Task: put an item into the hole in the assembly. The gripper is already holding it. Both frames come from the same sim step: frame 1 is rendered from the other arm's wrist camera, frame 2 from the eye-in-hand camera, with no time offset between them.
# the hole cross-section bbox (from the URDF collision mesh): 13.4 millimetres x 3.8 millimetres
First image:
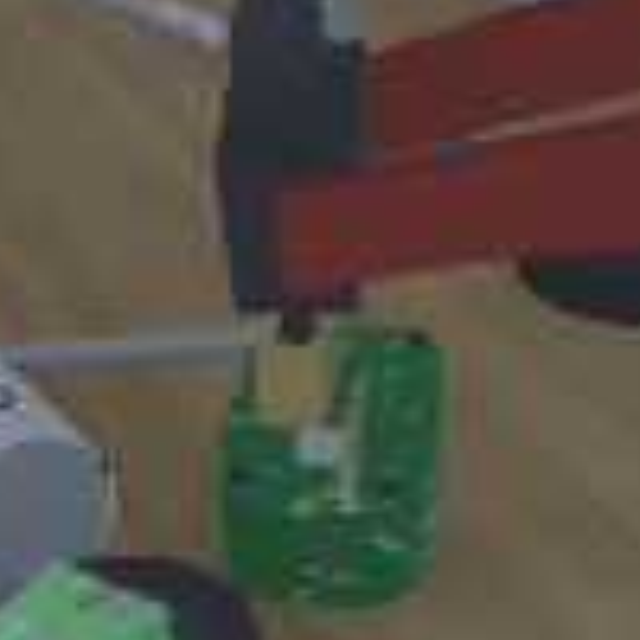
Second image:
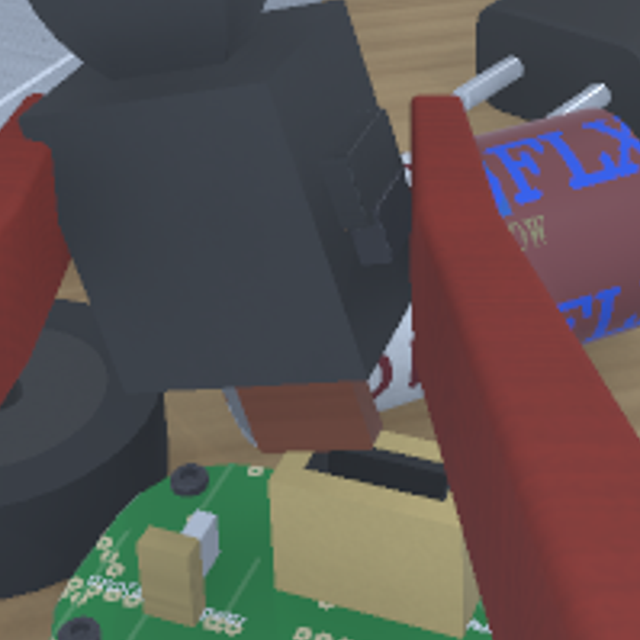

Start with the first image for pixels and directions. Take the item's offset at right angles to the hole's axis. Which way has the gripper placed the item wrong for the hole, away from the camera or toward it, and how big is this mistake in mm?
Toward the camera, 5 mm.
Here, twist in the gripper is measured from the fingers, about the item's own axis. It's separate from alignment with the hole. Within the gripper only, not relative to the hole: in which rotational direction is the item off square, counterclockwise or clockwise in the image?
Clockwise
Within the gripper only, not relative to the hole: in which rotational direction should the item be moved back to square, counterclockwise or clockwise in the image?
Counterclockwise
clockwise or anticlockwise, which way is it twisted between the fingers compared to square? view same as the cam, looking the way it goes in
clockwise
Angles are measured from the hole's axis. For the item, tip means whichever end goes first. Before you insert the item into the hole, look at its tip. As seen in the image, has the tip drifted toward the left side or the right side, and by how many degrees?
The right side, 2 degrees
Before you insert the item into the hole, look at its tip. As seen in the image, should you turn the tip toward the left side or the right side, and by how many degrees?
The left side, 2 degrees
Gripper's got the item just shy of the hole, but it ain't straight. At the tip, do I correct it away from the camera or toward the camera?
Toward
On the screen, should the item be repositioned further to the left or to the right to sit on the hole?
It should be repositioned further to the left.
